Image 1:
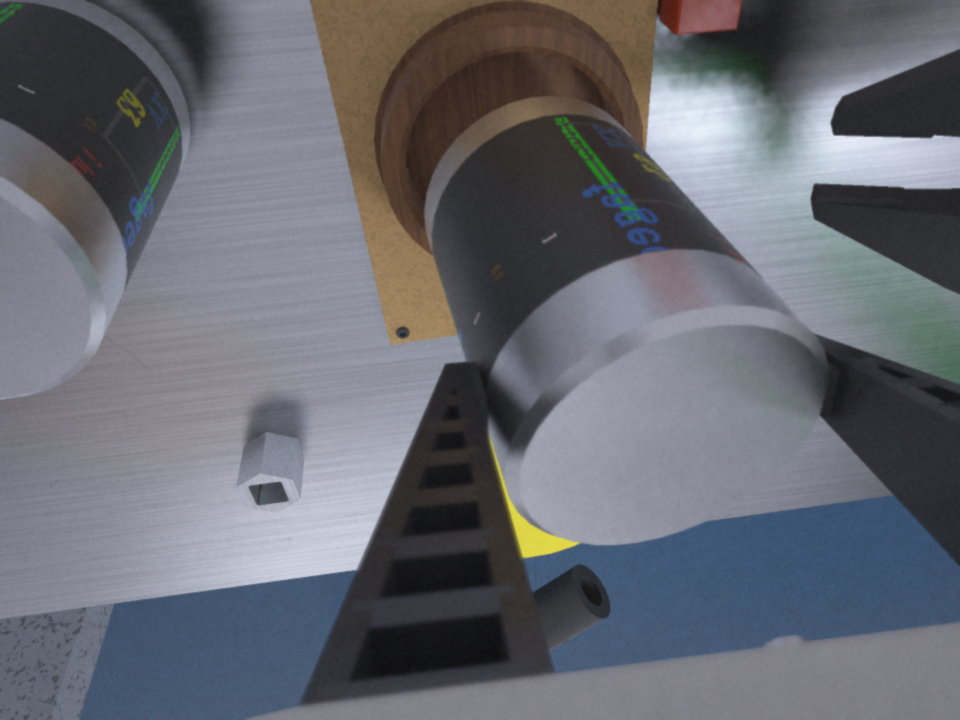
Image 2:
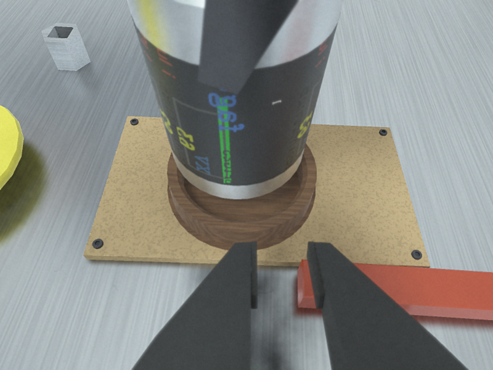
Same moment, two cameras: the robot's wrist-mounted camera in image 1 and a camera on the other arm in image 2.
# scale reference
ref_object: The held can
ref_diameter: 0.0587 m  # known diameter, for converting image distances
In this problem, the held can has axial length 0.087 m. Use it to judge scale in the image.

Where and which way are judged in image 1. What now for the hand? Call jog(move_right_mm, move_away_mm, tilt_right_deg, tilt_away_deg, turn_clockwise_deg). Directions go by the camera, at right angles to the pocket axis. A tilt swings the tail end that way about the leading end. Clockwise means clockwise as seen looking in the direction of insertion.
jog(-1.3, -2.7, -5, -2, 0)
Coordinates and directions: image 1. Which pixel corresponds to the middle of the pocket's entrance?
(514, 166)
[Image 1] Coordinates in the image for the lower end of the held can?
(532, 204)
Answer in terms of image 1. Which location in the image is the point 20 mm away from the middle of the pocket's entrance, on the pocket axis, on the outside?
(526, 201)
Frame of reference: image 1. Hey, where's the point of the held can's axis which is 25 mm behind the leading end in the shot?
(561, 255)
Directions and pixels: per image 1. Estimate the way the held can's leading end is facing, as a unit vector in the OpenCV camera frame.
[-0.22, -0.65, 0.73]
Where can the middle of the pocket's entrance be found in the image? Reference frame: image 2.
(242, 165)
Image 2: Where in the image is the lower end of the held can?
(238, 143)
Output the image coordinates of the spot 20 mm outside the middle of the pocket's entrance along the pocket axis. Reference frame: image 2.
(243, 138)
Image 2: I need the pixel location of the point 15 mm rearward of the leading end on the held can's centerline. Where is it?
(238, 122)
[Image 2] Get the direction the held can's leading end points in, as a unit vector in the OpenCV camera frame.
[-0.03, 0.50, 0.87]
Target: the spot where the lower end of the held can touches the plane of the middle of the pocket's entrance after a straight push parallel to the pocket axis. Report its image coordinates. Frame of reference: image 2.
(238, 168)
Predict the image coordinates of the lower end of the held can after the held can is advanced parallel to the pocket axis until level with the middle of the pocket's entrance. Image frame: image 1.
(521, 173)
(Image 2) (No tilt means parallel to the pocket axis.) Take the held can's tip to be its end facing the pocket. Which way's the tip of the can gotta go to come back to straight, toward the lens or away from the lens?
Toward
